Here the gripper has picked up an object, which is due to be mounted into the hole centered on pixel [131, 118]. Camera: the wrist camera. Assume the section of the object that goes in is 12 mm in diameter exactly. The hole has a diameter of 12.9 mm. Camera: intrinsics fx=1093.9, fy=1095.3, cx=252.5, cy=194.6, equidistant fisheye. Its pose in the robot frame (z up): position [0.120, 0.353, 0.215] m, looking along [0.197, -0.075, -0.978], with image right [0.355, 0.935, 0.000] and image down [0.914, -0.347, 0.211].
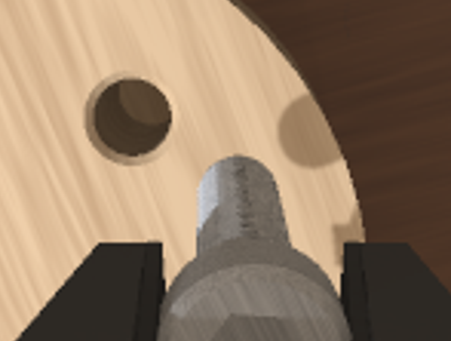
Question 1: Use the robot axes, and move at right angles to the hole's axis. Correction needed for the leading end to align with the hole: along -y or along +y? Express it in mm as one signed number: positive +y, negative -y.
-13.2
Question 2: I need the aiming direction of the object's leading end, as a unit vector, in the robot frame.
[-0.06, -0.02, -1.00]
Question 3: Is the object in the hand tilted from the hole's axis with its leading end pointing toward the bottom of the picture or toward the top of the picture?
up
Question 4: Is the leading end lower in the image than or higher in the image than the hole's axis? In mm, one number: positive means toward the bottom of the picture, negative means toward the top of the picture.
+8.7
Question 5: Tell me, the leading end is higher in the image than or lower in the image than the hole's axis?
lower
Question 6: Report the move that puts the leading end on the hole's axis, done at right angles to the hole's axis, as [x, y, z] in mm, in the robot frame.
[-14.3, -13.2, 0.0]
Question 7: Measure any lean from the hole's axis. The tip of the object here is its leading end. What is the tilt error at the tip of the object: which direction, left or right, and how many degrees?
Left, 2°
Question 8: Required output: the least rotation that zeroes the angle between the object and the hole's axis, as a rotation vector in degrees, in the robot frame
[1, -3, 0]
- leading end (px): (238, 193)
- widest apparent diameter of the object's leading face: 78 px
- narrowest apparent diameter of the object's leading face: 75 px
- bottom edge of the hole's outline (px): (132, 157)
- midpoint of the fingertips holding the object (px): (252, 285)
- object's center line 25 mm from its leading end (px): (243, 244)
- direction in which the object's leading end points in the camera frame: [-0.04, -0.26, 0.97]
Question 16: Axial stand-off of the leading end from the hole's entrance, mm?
Can't tell exactly when looking along the axis: roughly 10 to 29 mm. A side view would settle it.
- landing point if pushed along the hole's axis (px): (239, 171)
